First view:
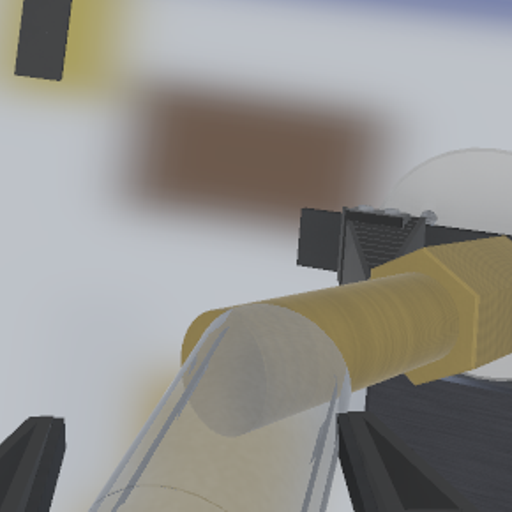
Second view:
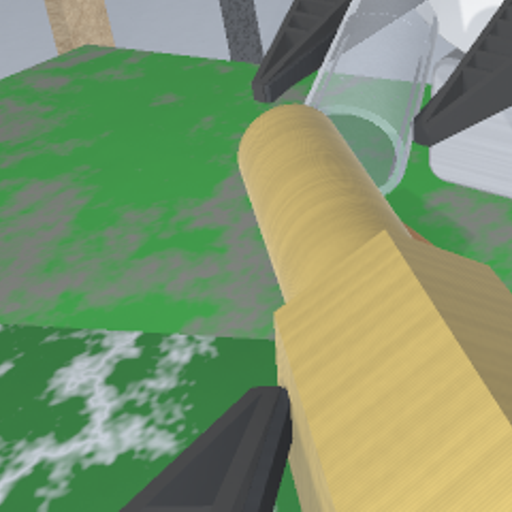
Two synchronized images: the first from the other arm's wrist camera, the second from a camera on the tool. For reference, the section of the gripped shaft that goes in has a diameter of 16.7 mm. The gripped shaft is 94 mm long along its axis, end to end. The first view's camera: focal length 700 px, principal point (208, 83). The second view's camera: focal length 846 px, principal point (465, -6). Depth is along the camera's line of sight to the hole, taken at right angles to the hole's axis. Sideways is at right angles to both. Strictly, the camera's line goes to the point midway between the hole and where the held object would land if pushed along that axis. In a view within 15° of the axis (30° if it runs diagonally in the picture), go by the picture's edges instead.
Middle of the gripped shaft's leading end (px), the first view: (221, 372)
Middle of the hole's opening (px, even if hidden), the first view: (271, 378)
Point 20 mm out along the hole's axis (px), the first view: (301, 305)
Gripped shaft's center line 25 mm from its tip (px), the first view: (327, 342)
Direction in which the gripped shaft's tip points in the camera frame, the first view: [-0.71, -0.09, -0.70]
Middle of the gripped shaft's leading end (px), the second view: (290, 152)
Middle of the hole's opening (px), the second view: (347, 155)
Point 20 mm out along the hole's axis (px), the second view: (318, 237)
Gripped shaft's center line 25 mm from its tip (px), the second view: (323, 218)
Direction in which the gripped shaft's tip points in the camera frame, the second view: [-0.37, -0.20, 0.91]
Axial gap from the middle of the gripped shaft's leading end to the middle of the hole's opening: 5 mm
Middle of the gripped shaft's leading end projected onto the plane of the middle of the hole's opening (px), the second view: (297, 136)
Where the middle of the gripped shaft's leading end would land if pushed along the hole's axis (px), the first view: (210, 391)

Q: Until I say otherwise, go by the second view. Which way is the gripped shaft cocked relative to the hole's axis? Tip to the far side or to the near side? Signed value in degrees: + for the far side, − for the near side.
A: 24

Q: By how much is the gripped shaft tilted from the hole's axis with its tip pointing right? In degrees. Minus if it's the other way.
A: -20

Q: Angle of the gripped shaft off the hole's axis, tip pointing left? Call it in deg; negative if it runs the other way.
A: 20

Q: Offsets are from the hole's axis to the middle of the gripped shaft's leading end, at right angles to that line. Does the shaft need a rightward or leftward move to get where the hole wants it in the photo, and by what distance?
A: Rightward, 9 mm

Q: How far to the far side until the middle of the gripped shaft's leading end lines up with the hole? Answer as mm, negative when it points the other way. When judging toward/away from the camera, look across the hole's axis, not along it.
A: 0

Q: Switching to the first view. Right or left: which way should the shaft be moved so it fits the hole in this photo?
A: right

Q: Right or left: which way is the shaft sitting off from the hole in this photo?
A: left

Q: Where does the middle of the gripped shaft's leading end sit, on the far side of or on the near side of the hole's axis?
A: Far side

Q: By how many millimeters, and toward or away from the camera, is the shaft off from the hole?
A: 7 mm away from the camera.
